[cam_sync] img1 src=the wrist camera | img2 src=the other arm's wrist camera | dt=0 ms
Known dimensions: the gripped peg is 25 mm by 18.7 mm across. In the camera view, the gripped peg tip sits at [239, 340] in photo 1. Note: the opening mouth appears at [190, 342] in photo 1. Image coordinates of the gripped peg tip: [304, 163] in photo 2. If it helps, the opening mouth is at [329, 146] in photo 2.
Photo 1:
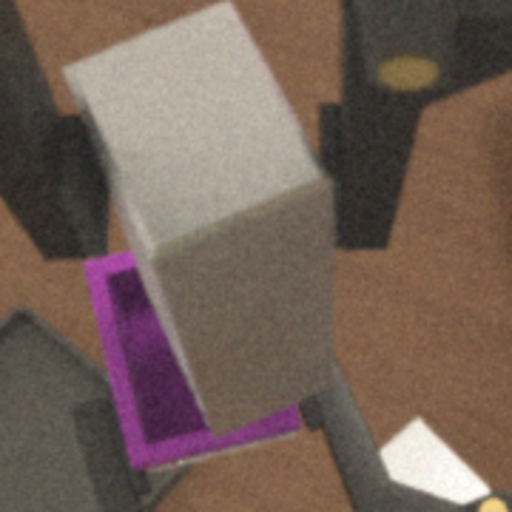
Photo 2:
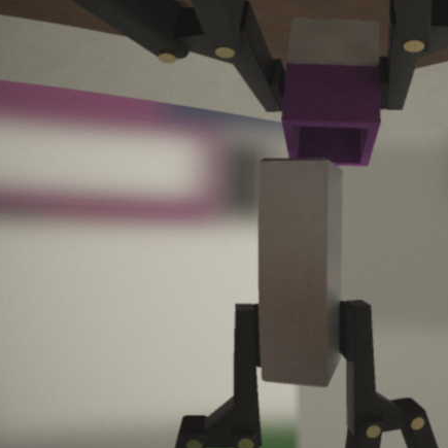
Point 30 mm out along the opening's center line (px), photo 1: [176, 311]
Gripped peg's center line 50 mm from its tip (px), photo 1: [203, 175]
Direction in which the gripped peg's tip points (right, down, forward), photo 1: [0.04, 0.24, 0.97]
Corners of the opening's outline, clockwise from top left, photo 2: [292, 126], [369, 128], [360, 163], [297, 161]
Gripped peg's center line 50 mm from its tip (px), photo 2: [303, 333]
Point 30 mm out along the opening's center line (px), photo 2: [327, 245]
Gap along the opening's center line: 7 mm
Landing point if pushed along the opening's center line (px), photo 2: [305, 142]
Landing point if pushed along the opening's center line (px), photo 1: [240, 346]
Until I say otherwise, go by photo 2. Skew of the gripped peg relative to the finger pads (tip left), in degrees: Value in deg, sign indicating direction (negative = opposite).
0
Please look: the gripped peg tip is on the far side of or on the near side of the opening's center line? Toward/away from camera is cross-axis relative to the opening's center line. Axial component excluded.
Near side
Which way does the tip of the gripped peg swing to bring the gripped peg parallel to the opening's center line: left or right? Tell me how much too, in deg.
Right, 1°
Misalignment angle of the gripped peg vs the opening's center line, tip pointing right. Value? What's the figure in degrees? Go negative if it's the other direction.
-1
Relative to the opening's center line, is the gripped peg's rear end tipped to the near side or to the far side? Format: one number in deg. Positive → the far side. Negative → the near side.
14
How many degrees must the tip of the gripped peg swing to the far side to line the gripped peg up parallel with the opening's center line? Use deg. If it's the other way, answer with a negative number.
14
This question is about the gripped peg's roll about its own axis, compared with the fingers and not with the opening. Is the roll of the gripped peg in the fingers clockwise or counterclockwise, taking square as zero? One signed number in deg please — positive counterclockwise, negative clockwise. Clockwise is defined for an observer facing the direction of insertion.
24
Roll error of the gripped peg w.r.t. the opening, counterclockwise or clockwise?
Counterclockwise
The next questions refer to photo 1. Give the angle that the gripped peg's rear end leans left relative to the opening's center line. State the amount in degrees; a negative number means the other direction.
4
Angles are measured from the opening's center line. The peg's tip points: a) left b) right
b
